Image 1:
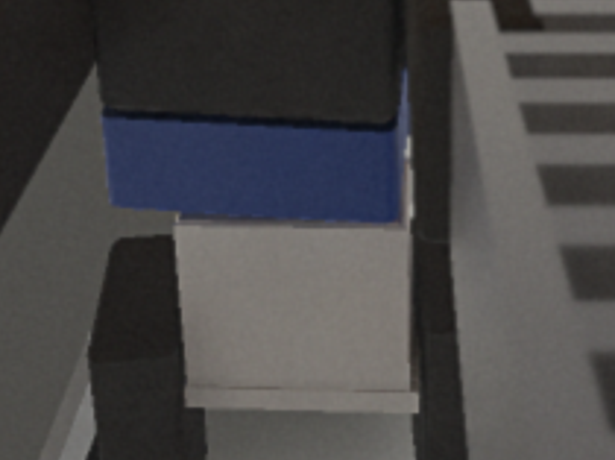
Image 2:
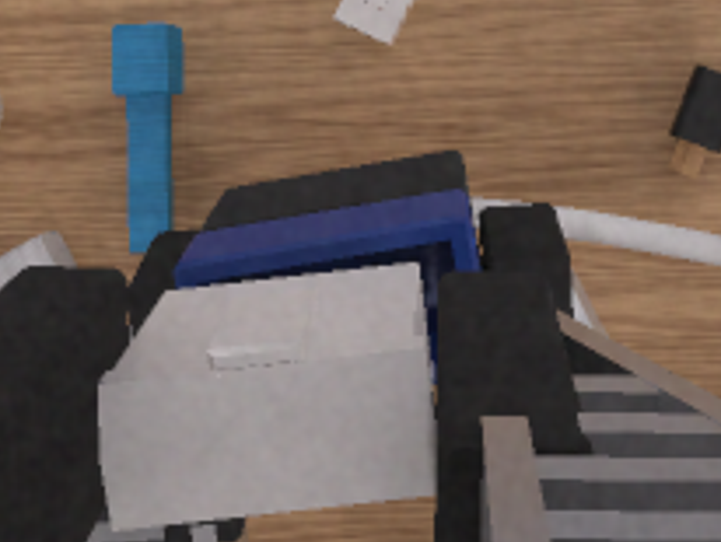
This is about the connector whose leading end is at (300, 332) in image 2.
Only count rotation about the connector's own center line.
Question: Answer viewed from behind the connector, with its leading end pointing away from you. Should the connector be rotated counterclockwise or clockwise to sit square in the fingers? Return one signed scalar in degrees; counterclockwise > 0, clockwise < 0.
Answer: -7.5
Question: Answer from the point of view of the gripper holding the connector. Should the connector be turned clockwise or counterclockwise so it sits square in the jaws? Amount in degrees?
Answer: 7.5° clockwise
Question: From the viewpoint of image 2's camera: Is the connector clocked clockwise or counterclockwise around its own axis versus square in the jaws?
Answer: Counterclockwise
